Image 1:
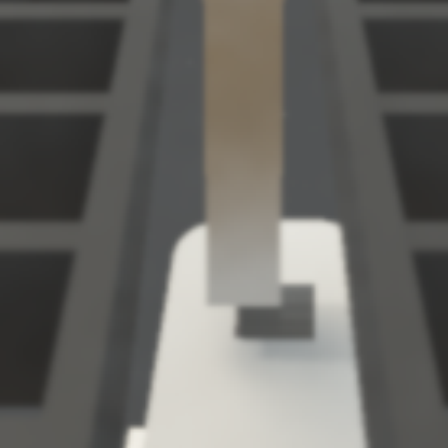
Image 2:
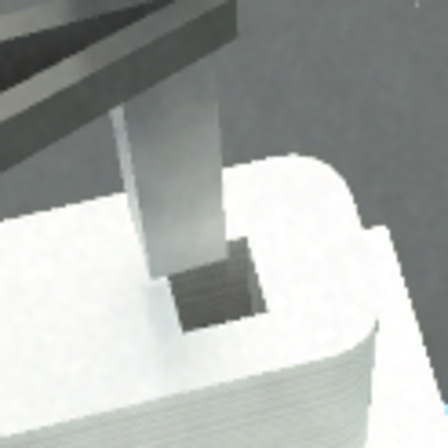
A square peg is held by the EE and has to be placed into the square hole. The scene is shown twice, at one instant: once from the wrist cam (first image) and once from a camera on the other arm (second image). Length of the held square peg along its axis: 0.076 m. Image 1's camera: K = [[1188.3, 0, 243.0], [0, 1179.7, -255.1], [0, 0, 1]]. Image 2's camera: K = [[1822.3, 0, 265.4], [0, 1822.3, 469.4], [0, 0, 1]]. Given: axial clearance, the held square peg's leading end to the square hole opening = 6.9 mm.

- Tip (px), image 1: (243, 280)
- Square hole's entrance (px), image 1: (275, 310)
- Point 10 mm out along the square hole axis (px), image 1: (273, 243)
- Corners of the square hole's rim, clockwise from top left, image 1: (238, 282), (314, 283), (315, 339), (233, 339)
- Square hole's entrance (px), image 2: (215, 284)
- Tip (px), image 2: (178, 234)
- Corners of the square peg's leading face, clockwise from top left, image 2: (128, 211), (204, 189), (228, 258), (151, 280)
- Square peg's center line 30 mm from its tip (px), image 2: (161, 99)
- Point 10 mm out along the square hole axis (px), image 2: (211, 244)
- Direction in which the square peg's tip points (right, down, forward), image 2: [0.01, 0.31, 0.95]
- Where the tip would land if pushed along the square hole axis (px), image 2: (181, 262)
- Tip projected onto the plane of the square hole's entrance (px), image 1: (245, 327)

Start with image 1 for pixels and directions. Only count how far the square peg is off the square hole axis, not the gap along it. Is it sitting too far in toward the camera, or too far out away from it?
Too far in toward the camera

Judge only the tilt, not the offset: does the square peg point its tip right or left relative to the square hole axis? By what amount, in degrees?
Left, 2.0°

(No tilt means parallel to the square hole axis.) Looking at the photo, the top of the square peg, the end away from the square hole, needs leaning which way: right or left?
left

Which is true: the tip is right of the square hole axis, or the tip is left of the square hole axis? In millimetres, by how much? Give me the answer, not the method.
Left, 4 mm

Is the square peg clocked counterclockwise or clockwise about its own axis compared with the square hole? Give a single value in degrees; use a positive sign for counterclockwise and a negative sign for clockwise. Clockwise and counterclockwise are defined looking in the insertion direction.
3.1

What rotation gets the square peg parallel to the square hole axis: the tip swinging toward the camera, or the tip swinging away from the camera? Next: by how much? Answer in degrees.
Toward, 0.1°

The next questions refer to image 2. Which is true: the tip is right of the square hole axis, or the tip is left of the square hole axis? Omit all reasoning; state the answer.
Left

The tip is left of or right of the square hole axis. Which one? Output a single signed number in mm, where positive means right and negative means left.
-4
